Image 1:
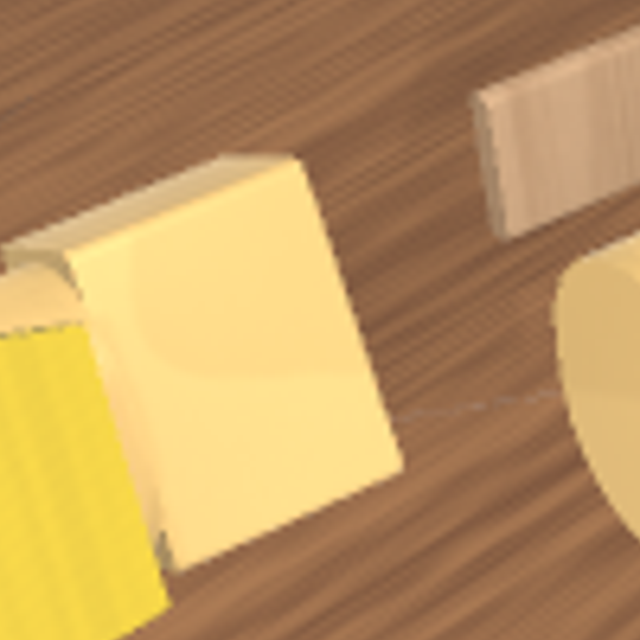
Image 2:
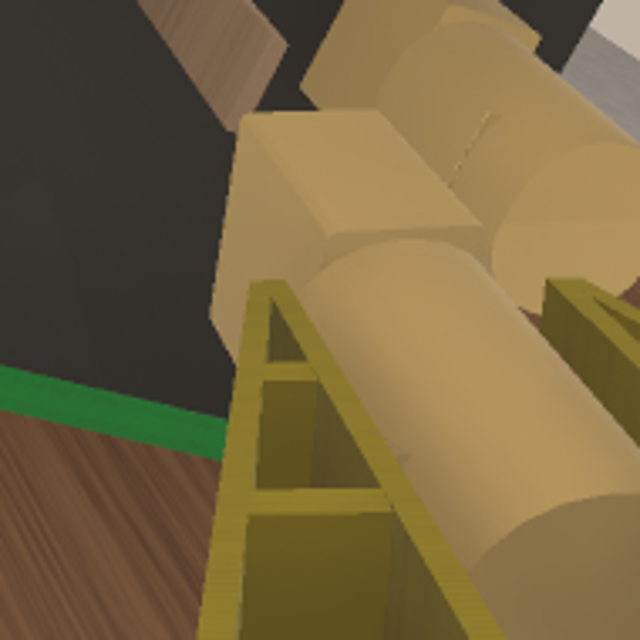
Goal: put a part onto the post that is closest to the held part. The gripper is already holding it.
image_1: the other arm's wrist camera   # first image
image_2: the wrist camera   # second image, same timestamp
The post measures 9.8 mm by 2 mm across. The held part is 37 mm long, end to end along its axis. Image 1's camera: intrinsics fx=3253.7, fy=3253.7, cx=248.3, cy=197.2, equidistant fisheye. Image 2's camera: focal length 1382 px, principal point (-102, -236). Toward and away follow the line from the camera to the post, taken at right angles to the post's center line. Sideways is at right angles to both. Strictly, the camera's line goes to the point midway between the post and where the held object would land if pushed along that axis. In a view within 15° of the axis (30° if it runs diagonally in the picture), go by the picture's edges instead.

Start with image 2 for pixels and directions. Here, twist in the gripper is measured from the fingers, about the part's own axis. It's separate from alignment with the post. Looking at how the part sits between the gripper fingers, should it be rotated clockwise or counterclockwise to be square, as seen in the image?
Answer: Counterclockwise

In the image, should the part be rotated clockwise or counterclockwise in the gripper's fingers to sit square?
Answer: counterclockwise

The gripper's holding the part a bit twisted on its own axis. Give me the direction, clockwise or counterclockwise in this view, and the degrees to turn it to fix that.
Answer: Counterclockwise, 4°

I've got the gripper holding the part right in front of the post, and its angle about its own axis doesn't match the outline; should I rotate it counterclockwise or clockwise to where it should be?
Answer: Rotate it 19° clockwise.

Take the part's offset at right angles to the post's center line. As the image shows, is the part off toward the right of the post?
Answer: No

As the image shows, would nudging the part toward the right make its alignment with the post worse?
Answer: No

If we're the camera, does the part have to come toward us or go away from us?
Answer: toward us
